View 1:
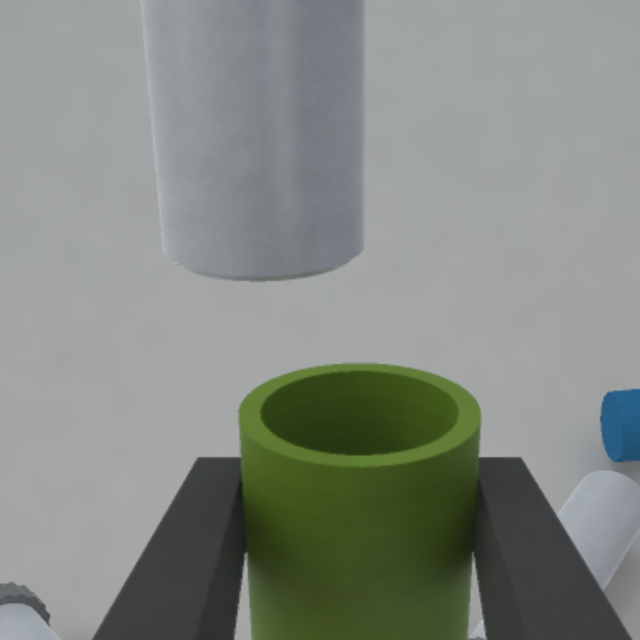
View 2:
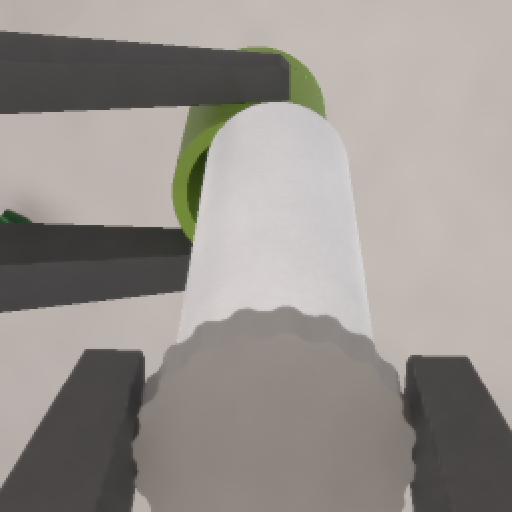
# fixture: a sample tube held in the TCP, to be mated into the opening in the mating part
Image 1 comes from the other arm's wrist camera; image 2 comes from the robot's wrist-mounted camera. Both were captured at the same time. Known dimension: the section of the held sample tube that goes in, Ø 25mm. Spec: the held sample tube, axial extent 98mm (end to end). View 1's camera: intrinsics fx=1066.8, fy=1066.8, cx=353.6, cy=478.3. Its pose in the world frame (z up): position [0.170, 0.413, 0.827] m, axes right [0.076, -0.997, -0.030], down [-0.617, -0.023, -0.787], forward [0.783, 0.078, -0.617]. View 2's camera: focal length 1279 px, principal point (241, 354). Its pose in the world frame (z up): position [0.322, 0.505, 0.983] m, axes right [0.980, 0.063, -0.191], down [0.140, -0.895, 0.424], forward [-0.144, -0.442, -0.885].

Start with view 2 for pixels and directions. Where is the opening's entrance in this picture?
(252, 194)
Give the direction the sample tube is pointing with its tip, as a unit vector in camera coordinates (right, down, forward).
[0.03, -0.46, 0.89]
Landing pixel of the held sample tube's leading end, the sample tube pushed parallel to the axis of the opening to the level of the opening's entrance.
(277, 135)
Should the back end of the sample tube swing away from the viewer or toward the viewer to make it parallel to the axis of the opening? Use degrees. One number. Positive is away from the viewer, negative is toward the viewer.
0
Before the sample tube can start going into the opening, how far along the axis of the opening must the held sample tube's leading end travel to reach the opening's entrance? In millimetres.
19.3 mm
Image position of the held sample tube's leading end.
(277, 168)
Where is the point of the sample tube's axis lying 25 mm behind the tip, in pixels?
(276, 219)
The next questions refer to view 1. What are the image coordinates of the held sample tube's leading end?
(264, 252)
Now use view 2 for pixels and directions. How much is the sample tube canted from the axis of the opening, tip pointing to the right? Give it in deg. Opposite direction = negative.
0
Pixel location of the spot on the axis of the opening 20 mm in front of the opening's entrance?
(250, 232)
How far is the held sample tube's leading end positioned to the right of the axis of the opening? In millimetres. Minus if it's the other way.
4.4
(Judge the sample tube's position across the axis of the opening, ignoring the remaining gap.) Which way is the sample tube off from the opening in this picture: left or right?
right
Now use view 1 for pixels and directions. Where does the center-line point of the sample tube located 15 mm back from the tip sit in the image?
(259, 128)
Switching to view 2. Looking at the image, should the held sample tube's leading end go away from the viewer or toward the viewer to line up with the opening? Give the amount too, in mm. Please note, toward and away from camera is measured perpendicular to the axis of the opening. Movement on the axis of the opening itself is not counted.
12.0 mm away
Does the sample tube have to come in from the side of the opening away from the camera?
No
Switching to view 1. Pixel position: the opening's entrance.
(359, 409)
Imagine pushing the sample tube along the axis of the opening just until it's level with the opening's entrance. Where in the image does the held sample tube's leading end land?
(270, 394)
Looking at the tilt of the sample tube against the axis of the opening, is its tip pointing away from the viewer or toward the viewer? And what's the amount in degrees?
0°
